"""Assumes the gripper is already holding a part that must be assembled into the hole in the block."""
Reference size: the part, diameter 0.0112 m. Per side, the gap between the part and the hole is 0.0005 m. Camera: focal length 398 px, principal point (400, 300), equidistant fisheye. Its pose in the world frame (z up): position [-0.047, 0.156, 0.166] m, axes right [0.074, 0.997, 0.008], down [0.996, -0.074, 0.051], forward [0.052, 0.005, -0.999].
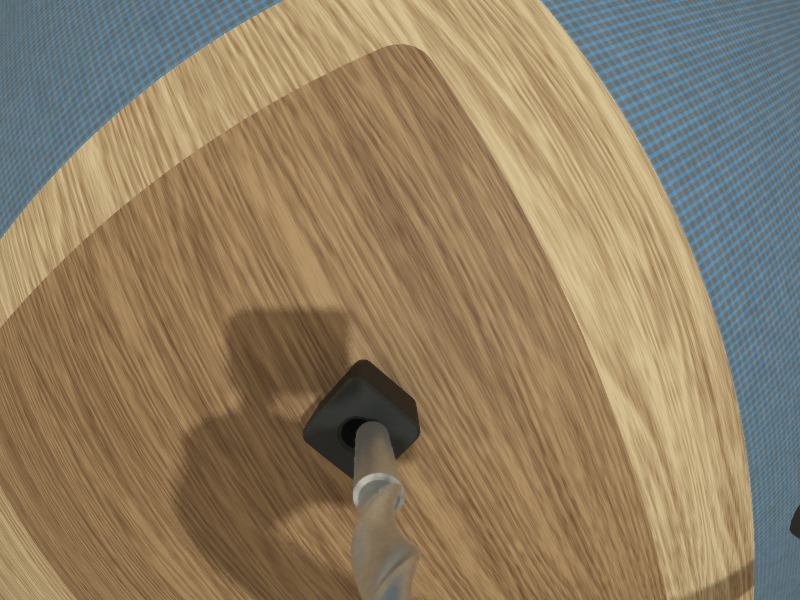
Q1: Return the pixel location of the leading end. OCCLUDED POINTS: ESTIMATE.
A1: (372, 436)

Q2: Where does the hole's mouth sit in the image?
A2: (357, 435)

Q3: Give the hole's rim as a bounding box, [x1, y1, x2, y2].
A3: [340, 419, 374, 450]

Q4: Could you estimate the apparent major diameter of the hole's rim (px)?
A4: 34 px

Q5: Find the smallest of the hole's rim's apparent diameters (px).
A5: 31 px

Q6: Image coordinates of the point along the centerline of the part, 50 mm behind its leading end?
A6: (378, 492)

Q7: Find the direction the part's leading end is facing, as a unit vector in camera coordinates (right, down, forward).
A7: [-0.09, 0.08, 0.99]

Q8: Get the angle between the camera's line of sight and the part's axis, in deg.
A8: 14.9 degrees

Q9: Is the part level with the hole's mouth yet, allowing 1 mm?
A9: no

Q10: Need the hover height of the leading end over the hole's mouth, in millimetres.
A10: 5.6 mm

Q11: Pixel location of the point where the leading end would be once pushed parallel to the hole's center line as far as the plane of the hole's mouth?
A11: (373, 430)

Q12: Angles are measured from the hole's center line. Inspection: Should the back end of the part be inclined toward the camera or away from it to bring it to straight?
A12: The back end should be inclined 8.5° away from the camera.

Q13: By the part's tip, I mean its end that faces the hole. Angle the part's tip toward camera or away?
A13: toward

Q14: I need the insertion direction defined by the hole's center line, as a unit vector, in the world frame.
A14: [0.00, 0.00, -1.00]

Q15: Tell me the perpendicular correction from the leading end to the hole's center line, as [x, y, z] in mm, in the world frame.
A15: [1.6, -5.8, 0.0]

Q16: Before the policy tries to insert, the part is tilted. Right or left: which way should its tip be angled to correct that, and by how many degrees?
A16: Right, 3.3 degrees

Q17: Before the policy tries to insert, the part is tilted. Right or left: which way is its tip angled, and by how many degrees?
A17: Left, 3.3 degrees

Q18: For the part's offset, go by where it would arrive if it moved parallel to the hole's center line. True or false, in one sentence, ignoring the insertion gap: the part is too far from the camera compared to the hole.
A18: False, it is not too far from the camera.

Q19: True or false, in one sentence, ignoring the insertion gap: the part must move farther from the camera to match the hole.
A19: True, it must move farther from the camera.
